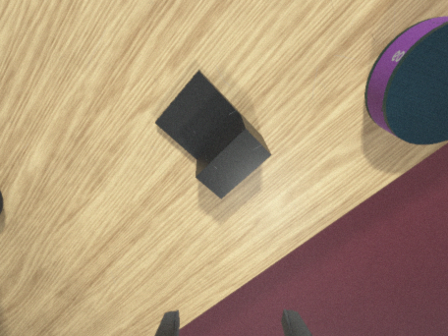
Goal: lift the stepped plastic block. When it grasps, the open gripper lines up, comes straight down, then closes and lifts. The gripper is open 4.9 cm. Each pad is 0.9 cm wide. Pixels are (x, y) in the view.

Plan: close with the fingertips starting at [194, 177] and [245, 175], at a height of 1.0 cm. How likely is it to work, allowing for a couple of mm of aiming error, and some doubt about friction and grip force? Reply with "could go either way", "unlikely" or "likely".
unlikely
